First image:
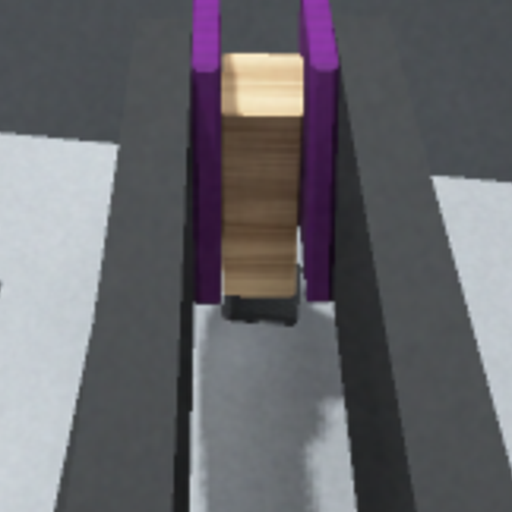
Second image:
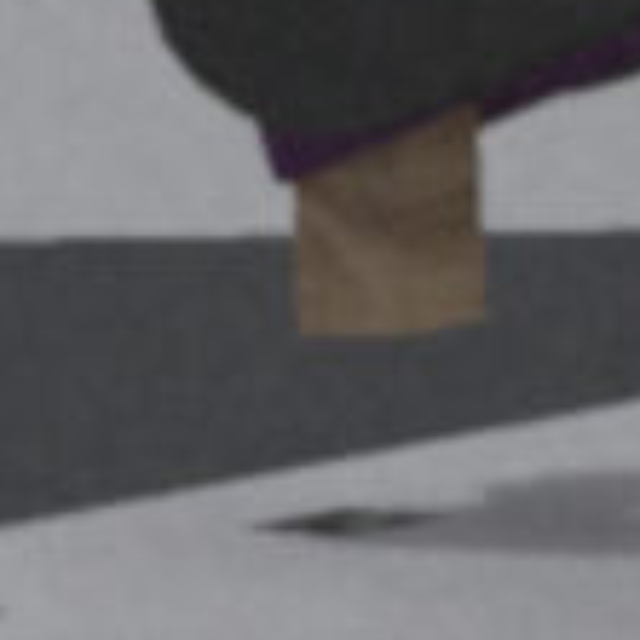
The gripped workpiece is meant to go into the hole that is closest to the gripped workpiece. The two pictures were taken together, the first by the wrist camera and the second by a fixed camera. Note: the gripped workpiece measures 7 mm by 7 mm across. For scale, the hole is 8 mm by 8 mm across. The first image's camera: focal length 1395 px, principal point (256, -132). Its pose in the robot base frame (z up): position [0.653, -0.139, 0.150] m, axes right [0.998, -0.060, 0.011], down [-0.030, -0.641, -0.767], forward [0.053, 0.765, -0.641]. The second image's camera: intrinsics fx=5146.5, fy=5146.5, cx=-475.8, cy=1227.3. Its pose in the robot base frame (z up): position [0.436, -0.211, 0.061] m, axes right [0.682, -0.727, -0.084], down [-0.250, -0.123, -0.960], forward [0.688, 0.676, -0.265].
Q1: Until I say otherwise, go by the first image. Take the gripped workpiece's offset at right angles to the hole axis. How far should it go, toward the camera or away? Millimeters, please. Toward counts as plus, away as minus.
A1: -3.9 mm
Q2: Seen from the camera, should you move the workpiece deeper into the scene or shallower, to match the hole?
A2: Deeper
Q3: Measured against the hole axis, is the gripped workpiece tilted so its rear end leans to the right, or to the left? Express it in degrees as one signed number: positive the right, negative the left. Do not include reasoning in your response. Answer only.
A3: 0.0
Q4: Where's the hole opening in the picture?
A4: (262, 290)
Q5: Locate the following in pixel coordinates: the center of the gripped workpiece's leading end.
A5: (258, 265)
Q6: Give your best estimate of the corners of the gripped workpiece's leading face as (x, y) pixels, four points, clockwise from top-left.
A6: (224, 234), (294, 235), (294, 296), (222, 295)
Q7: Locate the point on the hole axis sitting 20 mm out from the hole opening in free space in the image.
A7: (265, 172)
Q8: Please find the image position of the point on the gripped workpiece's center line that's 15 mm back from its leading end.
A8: (260, 169)
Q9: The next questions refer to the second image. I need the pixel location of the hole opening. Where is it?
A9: (346, 522)
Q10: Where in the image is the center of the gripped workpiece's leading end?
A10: (392, 325)
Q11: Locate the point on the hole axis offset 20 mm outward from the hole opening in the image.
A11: (330, 133)
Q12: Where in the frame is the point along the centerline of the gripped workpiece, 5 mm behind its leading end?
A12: (388, 226)
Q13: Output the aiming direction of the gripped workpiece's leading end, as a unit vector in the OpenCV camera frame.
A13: [0.09, 0.96, 0.26]
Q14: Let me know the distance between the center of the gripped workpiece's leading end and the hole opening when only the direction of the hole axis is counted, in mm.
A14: 10.4
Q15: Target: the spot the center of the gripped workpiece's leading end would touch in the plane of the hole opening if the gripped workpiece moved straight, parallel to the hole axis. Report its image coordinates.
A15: (400, 526)
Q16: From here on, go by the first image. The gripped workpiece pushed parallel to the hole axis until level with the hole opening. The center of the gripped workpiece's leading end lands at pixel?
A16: (257, 323)
